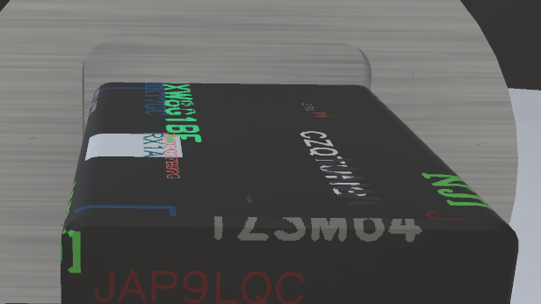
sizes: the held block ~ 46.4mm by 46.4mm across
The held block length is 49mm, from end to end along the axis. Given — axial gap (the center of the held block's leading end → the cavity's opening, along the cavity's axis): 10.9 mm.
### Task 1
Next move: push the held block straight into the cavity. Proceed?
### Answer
Yes. It's lined up and straight, so push it straight in.
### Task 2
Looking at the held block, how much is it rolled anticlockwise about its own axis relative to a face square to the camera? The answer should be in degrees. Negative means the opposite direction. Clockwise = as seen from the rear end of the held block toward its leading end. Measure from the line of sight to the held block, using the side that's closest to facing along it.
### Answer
-15
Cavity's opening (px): (222, 177)
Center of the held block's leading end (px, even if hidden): (228, 211)
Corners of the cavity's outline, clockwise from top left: (81, 40), (374, 43), (350, 303), (84, 299)
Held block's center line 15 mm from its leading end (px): (239, 256)
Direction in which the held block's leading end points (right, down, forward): [0.00, -0.26, 0.97]
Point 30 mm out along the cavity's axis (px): (243, 261)
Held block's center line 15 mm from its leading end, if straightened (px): (239, 256)
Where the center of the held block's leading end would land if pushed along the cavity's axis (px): (222, 185)
